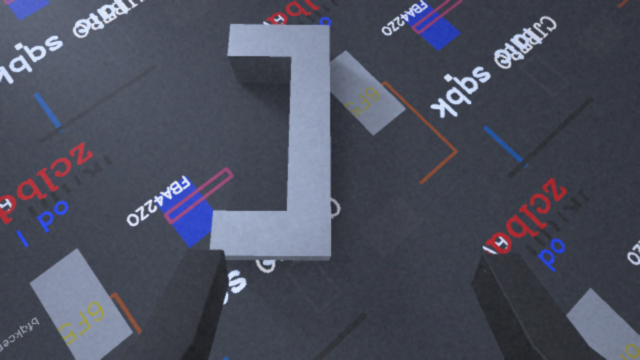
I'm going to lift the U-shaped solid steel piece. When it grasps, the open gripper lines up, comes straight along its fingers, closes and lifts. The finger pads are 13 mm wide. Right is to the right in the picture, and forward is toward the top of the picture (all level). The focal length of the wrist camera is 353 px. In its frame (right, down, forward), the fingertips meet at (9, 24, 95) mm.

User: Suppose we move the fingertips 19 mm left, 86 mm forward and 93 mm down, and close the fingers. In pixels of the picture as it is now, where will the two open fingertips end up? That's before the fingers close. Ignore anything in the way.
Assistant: (242, 126) and (356, 128)

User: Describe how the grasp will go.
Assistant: It's held firmly, and lifts cleanly.
